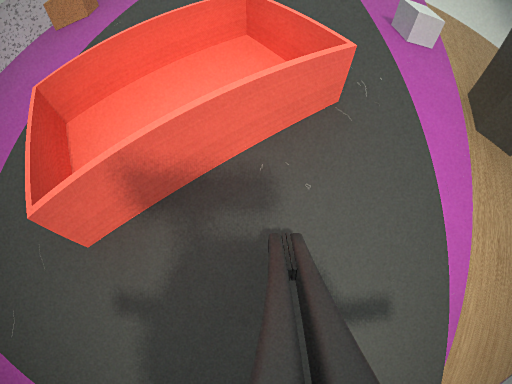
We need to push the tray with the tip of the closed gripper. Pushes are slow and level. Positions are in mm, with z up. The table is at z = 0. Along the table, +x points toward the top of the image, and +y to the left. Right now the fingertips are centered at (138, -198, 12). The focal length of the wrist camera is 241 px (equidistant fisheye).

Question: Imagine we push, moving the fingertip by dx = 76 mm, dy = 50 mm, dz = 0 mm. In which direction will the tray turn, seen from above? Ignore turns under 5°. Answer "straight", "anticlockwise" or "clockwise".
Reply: straight

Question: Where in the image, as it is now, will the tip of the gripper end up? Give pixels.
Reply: (194, 111)

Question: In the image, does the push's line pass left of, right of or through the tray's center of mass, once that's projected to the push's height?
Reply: Through it

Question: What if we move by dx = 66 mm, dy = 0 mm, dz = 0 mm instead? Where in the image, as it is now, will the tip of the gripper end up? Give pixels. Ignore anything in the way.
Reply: (278, 122)

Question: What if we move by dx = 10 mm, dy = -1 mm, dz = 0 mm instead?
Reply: (286, 217)

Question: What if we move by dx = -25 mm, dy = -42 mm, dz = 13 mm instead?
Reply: (389, 283)

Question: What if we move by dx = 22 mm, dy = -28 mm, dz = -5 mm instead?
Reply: (335, 196)

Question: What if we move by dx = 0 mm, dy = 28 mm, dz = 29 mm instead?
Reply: (211, 215)

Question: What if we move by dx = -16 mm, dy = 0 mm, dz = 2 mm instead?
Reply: (286, 272)
